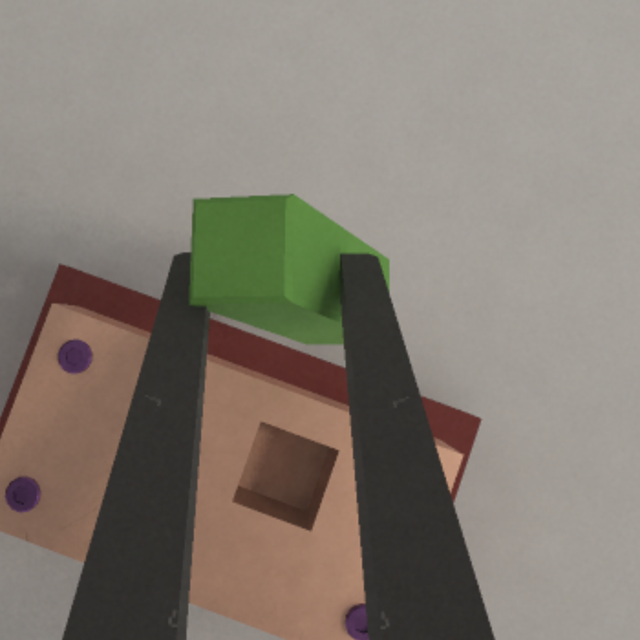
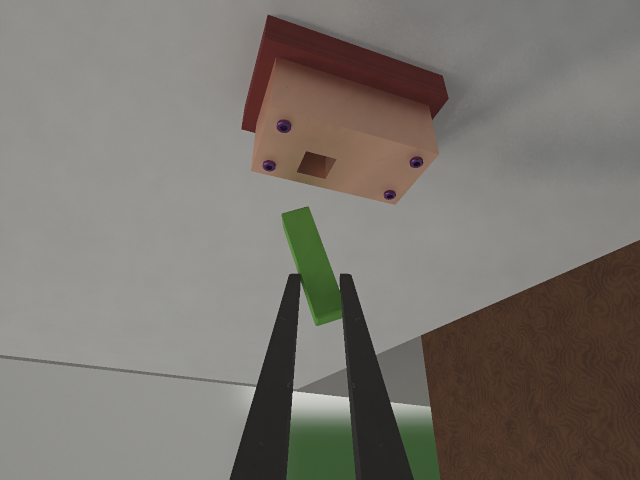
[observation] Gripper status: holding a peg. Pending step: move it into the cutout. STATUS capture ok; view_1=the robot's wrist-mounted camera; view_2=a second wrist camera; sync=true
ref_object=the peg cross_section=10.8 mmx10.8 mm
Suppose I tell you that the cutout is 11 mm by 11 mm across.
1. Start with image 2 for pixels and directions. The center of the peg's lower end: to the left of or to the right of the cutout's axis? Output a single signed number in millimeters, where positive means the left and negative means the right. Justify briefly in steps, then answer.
Tip at (295, 216), cutout at (316, 165)
Gap along the axis ≈ 5.5 mm
Pushed straight in, it lands at (295, 204)
Its miss has a component of 19.3 px to the left
Scale that way ≈ 2.68 px/mm
Offset = 19.3 / 2.68 = 7.2 mm
Answer: 7.2
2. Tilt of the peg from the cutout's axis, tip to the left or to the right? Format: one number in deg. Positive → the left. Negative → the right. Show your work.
Tip at (295, 216)
30 mm back along its center line: (319, 285)
If it were straight, that would be at (292, 285)
The difference has a component of 27.2 px to the right
At about 2.82 px/mm, that's 27.2 / 2.82 = 9.6 mm
Its tail end leans asin(9.6 / 30) = 19° that way, so its tip points to the left
Answer: 19
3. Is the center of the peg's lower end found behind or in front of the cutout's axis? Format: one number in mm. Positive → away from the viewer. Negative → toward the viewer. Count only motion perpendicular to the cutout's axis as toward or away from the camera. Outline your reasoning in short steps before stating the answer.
Tip at (295, 216), cutout at (316, 165)
Gap along the axis ≈ 5.5 mm
Pushed straight in, it lands at (295, 204)
Its miss has a component of 39.4 px away from the viewer
Scale that way ≈ 1.72 px/mm
Offset = 39.4 / 1.72 = 22.9 mm
Answer: 22.9
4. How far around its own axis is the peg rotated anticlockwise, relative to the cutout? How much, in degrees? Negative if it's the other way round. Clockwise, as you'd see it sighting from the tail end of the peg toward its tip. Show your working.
Across its tip, its midline runs from (283, 219) to (306, 212)
Matched to the cutout, that would run from (283, 217) to (306, 214)
So it's rolled about 20° anticlockwise
Answer: 20
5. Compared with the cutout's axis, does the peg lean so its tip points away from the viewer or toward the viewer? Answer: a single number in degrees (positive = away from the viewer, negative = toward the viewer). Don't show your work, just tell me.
-6
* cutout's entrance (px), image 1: (285, 476)
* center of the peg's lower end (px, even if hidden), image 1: (350, 303)
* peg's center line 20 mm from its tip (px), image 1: (305, 281)
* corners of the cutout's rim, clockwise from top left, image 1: (260, 421), (339, 450), (311, 531), (232, 501)
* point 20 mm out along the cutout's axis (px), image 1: (288, 495)
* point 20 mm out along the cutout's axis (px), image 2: (315, 212)
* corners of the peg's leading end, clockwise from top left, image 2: (282, 213), (306, 206), (306, 218), (284, 225)
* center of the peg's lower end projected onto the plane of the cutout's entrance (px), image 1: (347, 303)
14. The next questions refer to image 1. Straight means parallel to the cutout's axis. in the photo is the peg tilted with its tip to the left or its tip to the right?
right
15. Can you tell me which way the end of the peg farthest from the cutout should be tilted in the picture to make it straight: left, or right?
Right
